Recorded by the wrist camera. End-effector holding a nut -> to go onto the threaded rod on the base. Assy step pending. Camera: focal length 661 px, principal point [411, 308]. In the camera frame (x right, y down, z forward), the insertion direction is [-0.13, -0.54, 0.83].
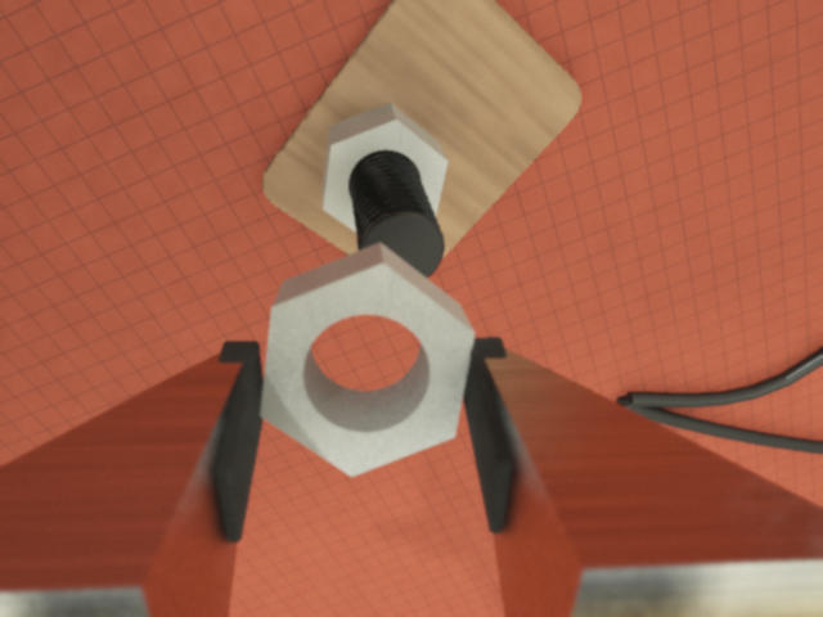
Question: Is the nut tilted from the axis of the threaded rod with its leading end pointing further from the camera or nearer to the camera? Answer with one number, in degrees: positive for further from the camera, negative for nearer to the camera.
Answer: 16

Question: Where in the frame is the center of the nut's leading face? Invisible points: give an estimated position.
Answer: [365, 339]

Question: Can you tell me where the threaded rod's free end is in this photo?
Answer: [402, 252]

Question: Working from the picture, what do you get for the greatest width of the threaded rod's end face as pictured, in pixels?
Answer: 80

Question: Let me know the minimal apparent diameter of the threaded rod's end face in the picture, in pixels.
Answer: 70

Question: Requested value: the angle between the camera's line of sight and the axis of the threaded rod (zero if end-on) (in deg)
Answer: 29

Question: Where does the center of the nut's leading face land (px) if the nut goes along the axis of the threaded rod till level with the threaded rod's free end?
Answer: [355, 258]

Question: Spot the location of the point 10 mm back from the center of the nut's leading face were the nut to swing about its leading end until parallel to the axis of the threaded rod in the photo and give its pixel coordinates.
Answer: [370, 373]
